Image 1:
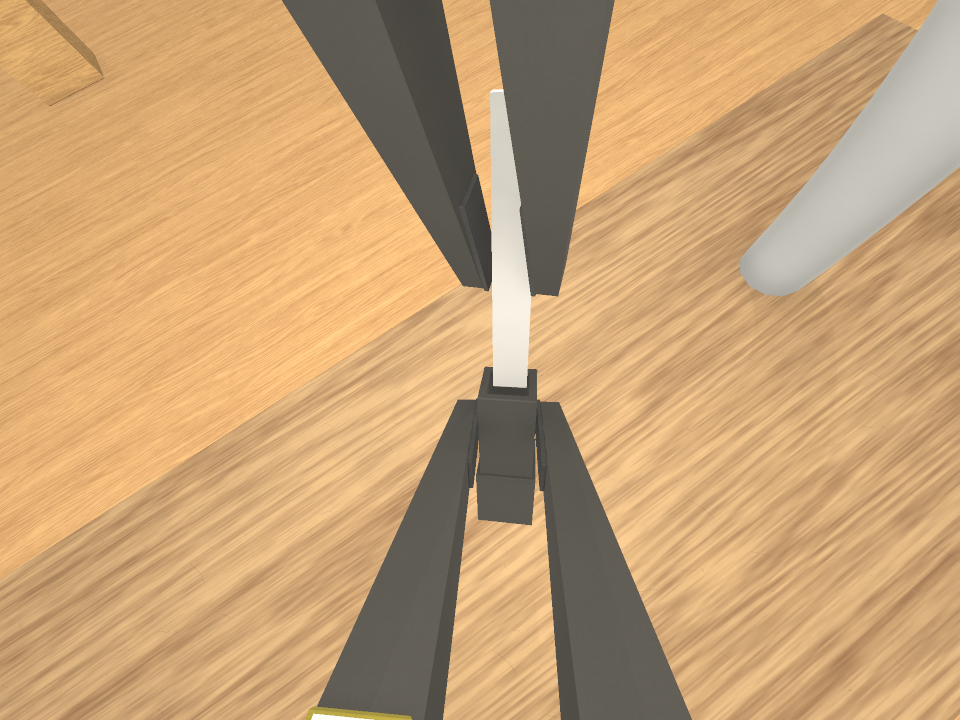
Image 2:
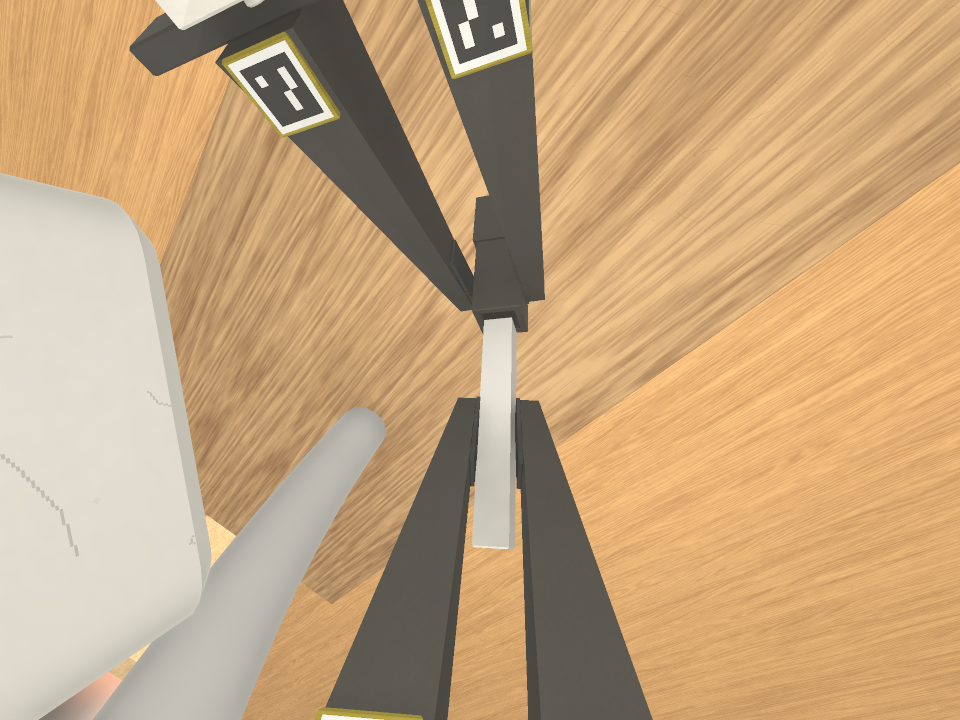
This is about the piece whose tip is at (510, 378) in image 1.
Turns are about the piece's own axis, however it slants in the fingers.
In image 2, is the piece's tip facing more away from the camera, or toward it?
Away

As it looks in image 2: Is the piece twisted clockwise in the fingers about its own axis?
No

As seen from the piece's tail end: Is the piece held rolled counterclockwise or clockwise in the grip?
Counterclockwise

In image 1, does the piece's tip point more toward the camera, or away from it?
Away

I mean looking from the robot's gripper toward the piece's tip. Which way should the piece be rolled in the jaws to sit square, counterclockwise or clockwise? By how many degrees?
12 degrees clockwise
